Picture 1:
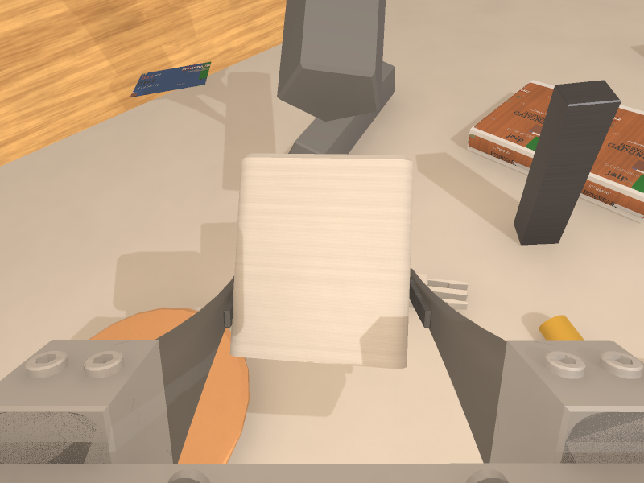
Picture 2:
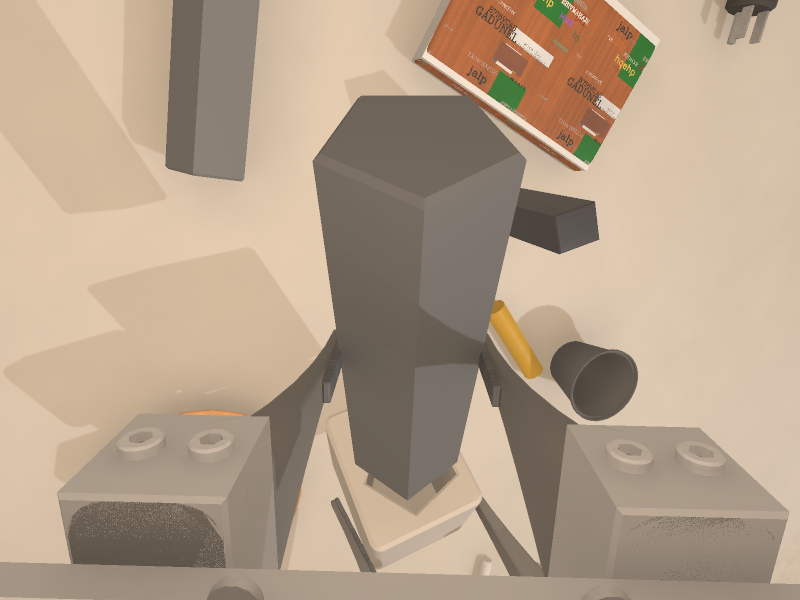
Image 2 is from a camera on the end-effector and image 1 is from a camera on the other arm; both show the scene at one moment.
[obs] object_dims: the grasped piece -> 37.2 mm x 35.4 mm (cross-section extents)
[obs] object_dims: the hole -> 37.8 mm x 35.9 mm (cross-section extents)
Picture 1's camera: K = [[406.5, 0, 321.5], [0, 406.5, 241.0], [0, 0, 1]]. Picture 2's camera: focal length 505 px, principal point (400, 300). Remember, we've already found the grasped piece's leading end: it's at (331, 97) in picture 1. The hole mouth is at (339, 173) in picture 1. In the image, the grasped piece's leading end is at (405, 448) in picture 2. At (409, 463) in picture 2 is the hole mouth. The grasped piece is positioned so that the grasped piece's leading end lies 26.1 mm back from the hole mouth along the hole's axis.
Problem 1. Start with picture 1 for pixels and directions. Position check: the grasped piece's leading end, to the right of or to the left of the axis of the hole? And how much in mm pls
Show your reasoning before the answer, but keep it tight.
Tip at (331, 97), hole at (339, 173)
Gap along the axis ≈ 26.1 mm
Pushed straight in, it lands at (327, 173)
Its miss has a component of 12.1 px to the left
Scale that way ≈ 2.96 px/mm
Offset = 12.1 / 2.96 = 4.1 mm
Answer: Left, 4.1 mm
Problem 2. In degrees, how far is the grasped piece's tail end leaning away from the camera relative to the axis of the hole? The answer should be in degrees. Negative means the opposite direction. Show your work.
Tip at (331, 97)
30 mm back along its center line: (336, 19)
If it were straight, that would be at (335, 12)
The difference has a component of 6.3 px further from the camera
At about 1.74 px/mm, that's 6.3 / 1.74 = 3.6 mm
Its tail end leans asin(3.6 / 30) = 7° that way, so its tip points nearer to the camera
Answer: 7
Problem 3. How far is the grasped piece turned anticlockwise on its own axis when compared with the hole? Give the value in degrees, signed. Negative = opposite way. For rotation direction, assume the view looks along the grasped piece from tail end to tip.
-5
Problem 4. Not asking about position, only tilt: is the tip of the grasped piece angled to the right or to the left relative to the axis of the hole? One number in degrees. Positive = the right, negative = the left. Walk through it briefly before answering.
Tip at (331, 97)
30 mm back along its center line: (336, 19)
If it were straight, that would be at (335, 12)
The difference has a component of 2.0 px to the right
At about 2.86 px/mm, that's 2.0 / 2.86 = 0.7 mm
Its tail end leans asin(0.7 / 30) = 1° that way, so its tip points to the left
Answer: -1
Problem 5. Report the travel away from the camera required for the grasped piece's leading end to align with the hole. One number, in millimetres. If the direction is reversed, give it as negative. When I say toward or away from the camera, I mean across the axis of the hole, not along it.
0.3
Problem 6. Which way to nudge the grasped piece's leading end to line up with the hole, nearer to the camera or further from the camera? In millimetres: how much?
Further, 0.3 mm
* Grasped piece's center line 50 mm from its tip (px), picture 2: (408, 376)
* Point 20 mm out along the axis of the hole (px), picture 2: (413, 447)
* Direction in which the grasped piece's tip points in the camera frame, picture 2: [-0.01, 0.66, 0.76]
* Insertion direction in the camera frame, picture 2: [-0.05, 0.56, 0.83]
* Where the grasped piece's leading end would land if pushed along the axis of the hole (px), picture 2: (401, 468)
